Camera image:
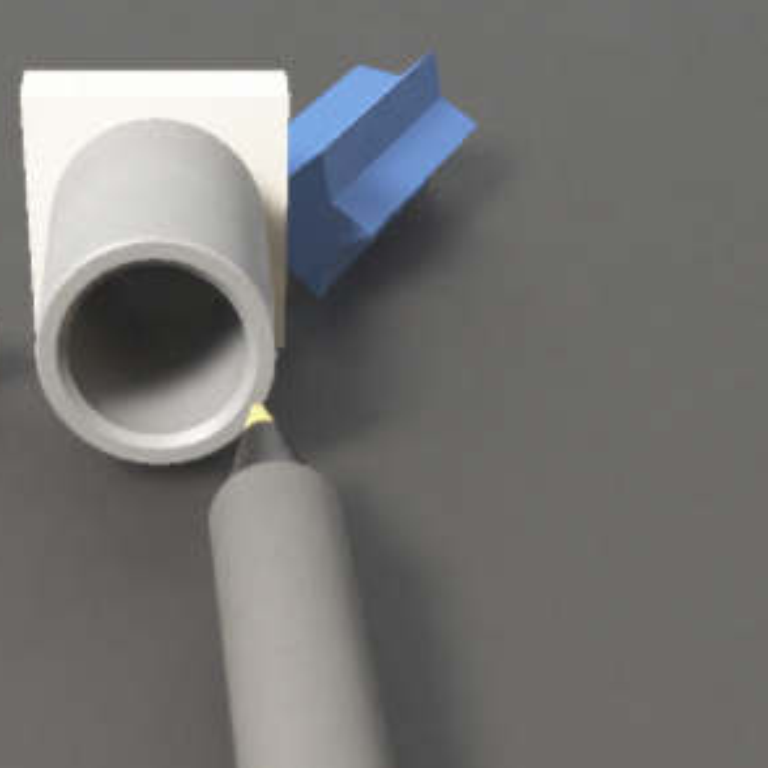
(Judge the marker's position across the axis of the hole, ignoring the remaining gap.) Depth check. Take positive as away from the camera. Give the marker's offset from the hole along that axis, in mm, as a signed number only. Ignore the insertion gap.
+3.0
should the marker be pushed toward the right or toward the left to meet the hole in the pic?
toward the left
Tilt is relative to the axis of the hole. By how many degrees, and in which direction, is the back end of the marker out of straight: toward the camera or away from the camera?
3°, away from the camera
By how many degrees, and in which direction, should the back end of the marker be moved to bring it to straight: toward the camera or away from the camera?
3°, toward the camera
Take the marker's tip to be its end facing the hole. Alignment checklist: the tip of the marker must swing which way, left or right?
right
